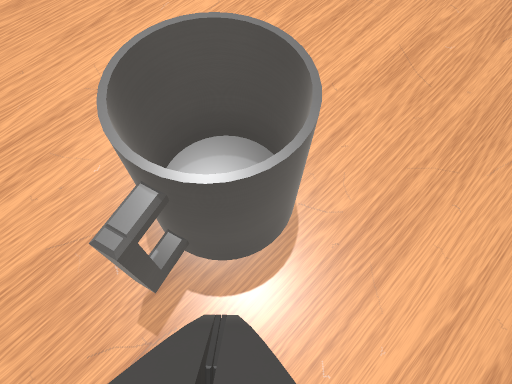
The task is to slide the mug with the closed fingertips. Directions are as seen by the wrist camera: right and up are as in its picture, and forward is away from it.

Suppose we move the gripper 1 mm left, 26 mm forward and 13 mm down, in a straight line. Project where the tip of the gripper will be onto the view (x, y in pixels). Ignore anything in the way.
[226, 331]

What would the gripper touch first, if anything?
Nothing

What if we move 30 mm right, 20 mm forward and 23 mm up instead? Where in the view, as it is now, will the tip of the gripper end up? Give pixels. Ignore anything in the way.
[299, 249]

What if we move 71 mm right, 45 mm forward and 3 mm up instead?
[377, 282]

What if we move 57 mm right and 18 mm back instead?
[403, 344]

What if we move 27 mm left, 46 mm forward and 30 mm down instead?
[174, 349]
